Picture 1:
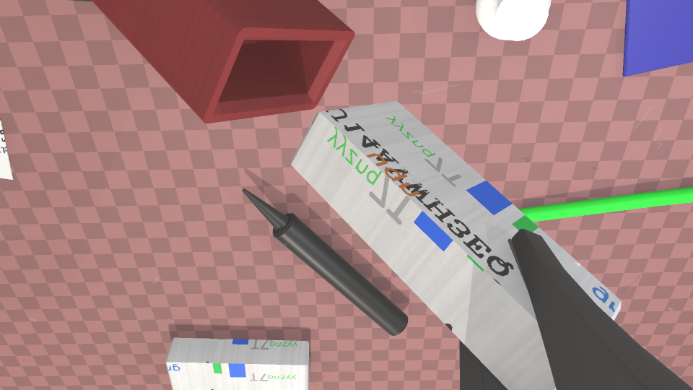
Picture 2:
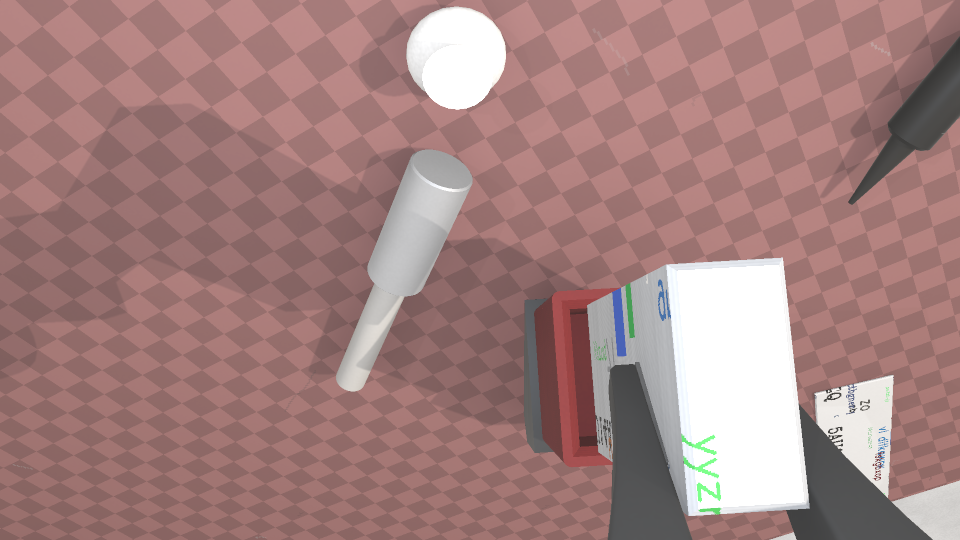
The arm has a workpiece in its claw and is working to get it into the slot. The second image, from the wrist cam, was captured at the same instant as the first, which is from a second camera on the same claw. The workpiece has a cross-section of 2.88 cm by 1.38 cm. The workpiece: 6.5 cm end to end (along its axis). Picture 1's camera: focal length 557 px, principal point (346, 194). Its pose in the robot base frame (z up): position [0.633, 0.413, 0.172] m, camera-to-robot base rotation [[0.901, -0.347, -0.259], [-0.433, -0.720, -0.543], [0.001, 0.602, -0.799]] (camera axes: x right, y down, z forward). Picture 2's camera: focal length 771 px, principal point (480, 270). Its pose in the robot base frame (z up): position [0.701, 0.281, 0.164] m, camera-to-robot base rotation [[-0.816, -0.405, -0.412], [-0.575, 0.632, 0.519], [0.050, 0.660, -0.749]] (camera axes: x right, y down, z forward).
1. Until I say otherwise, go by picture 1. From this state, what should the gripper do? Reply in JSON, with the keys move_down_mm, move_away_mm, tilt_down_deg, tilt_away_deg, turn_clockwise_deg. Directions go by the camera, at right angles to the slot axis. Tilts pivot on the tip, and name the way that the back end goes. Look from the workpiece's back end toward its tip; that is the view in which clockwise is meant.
{"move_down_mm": 0.6, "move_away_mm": 0.1, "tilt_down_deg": 0, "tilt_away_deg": 0, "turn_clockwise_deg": 0}
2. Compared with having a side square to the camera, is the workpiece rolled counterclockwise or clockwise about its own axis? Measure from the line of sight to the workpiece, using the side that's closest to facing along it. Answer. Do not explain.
Counterclockwise
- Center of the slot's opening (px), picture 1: (284, 74)
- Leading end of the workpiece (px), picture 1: (344, 128)
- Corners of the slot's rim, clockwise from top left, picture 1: (248, 45), (339, 45), (312, 97), (221, 107)
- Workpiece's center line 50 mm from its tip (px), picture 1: (517, 293)
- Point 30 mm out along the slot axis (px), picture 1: (372, 158)
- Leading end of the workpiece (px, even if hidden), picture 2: (626, 375)
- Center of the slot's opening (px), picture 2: (611, 375)
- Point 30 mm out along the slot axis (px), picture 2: (640, 377)
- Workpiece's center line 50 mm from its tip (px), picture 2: (699, 381)
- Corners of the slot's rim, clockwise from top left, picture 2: (570, 308), (641, 304), (652, 443), (580, 447)
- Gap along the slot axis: 20.4 mm
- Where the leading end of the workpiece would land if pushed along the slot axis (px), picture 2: (608, 374)
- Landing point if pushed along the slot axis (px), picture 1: (286, 72)
